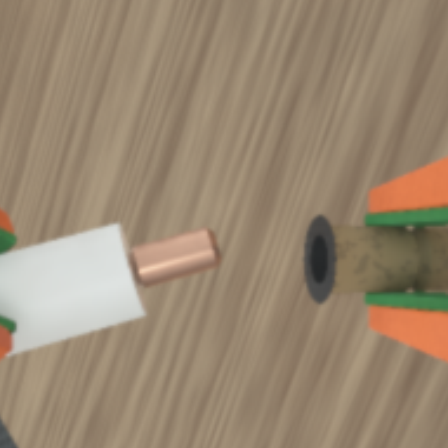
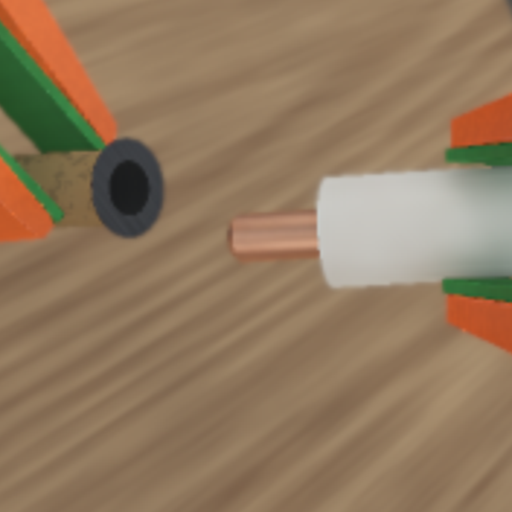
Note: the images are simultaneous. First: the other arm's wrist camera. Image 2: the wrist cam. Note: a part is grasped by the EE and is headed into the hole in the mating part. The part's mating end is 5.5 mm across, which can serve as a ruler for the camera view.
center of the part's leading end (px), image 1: (217, 245)
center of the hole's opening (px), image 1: (319, 259)
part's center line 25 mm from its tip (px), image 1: (19, 301)
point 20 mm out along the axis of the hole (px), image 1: (161, 259)
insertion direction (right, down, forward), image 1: [0.90, 0.00, 0.43]
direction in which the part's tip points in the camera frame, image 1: [0.94, -0.28, 0.20]
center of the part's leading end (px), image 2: (232, 238)
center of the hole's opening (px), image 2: (129, 188)
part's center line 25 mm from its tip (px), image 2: (456, 224)
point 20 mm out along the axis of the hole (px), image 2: (275, 183)
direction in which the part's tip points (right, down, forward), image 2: [-1.00, 0.06, 0.07]
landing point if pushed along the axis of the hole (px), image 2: (152, 239)
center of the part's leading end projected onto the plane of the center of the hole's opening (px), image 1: (301, 246)
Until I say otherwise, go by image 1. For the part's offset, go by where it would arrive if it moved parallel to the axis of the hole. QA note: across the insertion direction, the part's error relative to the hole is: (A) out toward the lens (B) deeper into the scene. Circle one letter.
B
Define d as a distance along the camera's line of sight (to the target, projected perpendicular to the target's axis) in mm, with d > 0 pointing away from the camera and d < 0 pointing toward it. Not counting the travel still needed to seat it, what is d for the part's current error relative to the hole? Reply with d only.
7
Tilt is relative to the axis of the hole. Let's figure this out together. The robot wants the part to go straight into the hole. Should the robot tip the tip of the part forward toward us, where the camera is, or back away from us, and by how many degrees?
Back away from us, 13 degrees.
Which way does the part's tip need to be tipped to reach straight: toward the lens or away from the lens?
Away from the lens, by 13°.
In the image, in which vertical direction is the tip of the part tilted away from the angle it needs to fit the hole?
Up
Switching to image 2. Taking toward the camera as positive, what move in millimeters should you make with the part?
4 mm
